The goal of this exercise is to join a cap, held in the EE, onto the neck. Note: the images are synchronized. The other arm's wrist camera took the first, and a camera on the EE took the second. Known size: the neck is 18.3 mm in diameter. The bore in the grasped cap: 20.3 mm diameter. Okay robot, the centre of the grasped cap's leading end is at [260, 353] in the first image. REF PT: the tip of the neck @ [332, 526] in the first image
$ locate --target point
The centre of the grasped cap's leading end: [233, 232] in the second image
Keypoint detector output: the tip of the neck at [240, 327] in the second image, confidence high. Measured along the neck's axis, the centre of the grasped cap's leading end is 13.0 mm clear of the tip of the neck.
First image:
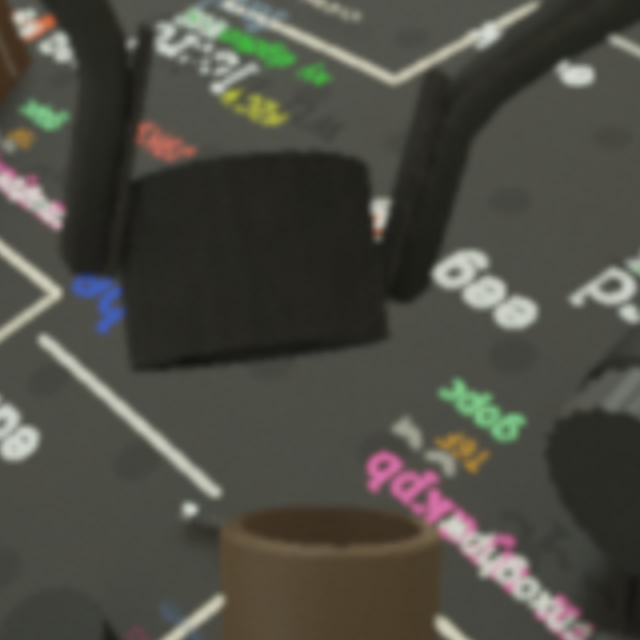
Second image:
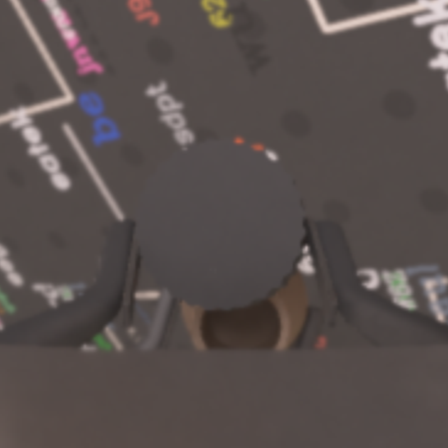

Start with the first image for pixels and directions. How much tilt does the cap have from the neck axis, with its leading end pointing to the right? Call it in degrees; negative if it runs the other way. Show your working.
Leading end at [260, 353]
10 mm back along its center line: [247, 251]
If it were straight, that would be at [261, 249]
The difference has a component of 14.2 px to the left
At about 10.74 px/mm, that's 14.2 / 10.74 = 1.3 mm
Its back end leans asin(1.3 / 10) = 7° that way, so its leading end points to the right
Answer: 7

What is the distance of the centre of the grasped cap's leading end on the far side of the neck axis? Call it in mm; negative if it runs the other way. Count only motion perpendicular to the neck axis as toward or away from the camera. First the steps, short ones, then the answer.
The first image: leading end at [260, 353], neck at [332, 526]
The second image: leading end at [233, 232], neck at [240, 327]
Let g be the gap along the axis, d the offset away from the first image's camera, and s the offset to the right in the first image
s ≈ -6.5 mm
In the first image it looks 16.4 mm out along the axis: 0.98 g + 0.21 d + 0.01 s = 16.4
In the second image it looks -15.2 mm out along the axis: 0.22 g - 0.96 d + 0.17 s = -15.2
Solving: g = 13.0 mm, d = 17.7 mm
Answer: 17.7

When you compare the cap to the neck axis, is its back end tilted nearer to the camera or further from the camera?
Further
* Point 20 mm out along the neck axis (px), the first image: [337, 283]
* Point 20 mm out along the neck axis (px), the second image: [236, 355]
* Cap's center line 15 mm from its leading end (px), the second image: [220, 224]
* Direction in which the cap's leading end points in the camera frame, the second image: [0.15, 0.16, 0.98]
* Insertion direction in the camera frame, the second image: [0.06, -0.01, 1.00]
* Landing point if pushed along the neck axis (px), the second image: [236, 226]
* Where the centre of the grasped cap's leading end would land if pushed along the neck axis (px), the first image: [259, 486]

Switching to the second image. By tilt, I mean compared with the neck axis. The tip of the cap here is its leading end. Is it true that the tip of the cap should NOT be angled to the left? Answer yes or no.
no

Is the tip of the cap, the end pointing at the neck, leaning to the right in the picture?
Yes
